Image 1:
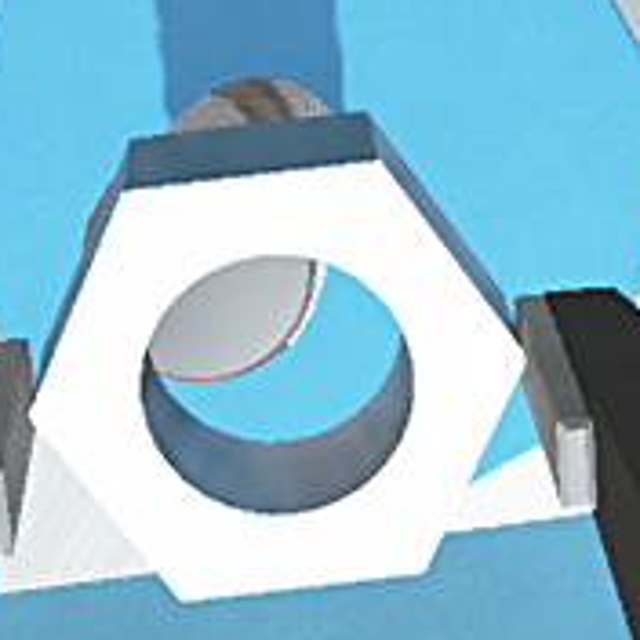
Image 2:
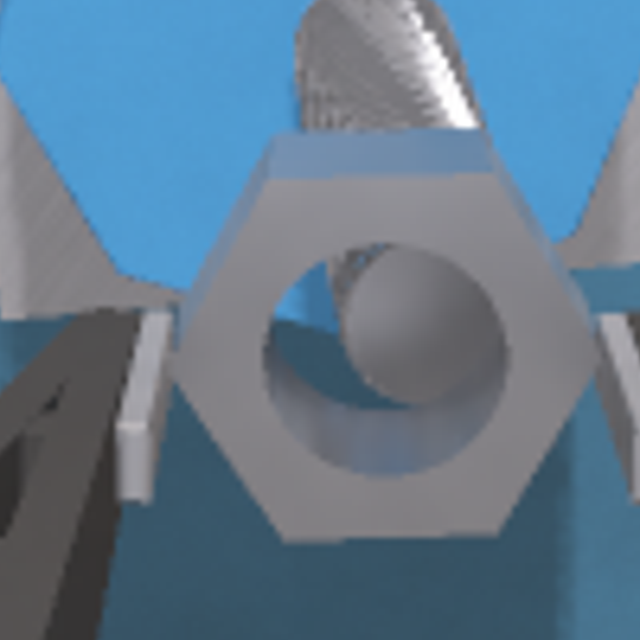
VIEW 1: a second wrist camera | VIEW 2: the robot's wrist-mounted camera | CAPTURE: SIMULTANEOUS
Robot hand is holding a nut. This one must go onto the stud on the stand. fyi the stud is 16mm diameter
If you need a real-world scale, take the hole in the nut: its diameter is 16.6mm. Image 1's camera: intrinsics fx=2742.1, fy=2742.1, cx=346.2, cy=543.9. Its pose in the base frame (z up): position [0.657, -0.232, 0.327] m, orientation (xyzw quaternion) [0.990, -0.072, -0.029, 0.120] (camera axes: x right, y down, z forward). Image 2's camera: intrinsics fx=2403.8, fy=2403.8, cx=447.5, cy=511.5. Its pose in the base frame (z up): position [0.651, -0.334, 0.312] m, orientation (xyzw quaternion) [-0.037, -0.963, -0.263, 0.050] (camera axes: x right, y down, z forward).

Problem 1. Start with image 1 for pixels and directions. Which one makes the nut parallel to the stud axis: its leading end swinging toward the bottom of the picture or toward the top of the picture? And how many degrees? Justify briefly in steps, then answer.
Leading end at (273, 319)
10 mm back along its center line: (276, 368)
If it were straight, that would be at (262, 346)
The difference has a component of 22.5 px toward the bottom of the picture
At about 16.33 px/mm, that's 22.5 / 16.33 = 1.4 mm
Its tail end leans asin(1.4 / 10) = 8° that way, so its leading end points toward the top of the picture
=> 8° down
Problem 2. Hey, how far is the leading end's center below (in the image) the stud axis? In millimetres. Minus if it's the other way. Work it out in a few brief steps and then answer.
Leading end at (273, 319), stud at (197, 268)
Gap along the axis ≈ 3.4 mm
Pushed straight on, it lands at (276, 310)
Its miss has a component of 41.8 px toward the bottom of the picture
Scale that way ≈ 15.28 px/mm
Offset = 41.8 / 15.28 = 2.7 mm
=> 2.7
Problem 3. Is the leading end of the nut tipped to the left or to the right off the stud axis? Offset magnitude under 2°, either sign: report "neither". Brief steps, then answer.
Leading end at (273, 319)
10 mm back along its center line: (276, 368)
If it were straight, that would be at (262, 346)
The difference has a component of 13.9 px to the right
At about 16.52 px/mm, that's 13.9 / 16.52 = 0.8 mm
Its tail end leans asin(0.8 / 10) = 5° that way, so its leading end points to the left
=> Left
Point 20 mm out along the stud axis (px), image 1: (165, 318)
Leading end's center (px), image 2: (382, 303)
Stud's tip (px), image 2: (443, 320)
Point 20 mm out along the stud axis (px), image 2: (476, 448)
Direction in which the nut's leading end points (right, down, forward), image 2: [-0.04, -0.37, 0.93]
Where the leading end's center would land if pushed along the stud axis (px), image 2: (378, 283)
